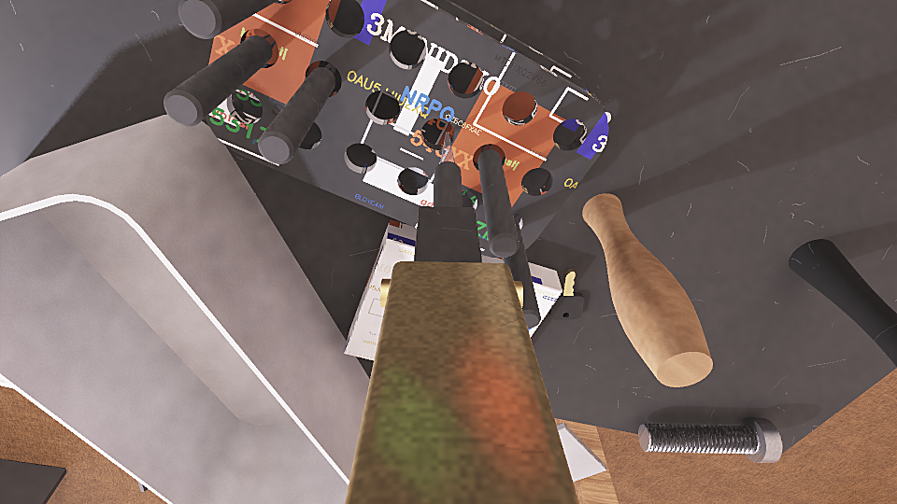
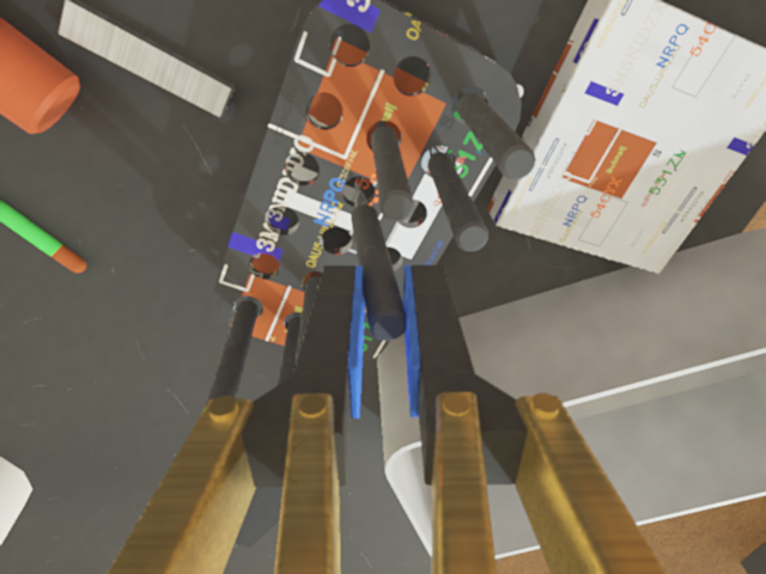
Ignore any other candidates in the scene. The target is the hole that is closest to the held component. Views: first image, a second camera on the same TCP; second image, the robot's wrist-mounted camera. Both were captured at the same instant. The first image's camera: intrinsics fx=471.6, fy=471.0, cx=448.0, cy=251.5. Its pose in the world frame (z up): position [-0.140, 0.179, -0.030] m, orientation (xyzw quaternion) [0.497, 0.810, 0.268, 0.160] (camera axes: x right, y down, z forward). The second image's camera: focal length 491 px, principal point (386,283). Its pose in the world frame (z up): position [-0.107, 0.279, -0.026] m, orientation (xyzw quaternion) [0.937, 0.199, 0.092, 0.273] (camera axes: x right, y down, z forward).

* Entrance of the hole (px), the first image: (437,134)
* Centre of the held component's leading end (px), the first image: (447,133)
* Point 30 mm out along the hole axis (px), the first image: (436,168)
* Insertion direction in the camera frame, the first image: [-0.01, -0.59, 0.81]
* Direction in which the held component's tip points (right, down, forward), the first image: [0.00, -0.65, 0.76]
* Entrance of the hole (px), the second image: (358,192)
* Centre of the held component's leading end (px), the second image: (356,183)
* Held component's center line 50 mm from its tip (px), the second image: (370,245)
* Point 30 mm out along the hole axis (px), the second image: (360,226)
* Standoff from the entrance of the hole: 0 mm
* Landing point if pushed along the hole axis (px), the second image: (356,183)
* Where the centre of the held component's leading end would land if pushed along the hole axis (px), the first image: (447,133)
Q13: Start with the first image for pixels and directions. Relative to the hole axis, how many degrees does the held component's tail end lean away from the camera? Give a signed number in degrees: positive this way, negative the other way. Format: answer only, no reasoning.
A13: 4
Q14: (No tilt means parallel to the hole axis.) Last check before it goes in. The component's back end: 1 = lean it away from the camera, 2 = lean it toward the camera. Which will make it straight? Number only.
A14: 2
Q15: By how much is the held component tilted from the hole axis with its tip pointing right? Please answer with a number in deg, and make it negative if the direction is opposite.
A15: 0
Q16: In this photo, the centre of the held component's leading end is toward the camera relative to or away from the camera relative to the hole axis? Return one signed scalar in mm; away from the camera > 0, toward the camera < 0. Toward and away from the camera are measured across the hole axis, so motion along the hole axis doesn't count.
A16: -1
